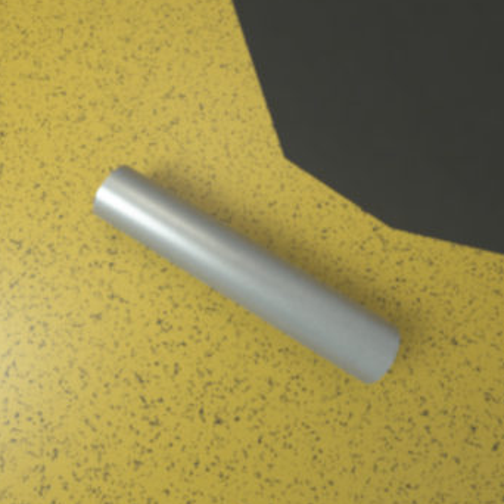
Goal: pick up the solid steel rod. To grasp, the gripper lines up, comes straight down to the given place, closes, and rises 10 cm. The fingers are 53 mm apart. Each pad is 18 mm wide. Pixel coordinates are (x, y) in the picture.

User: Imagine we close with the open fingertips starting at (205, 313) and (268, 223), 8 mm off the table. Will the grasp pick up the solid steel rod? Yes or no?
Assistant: Yes
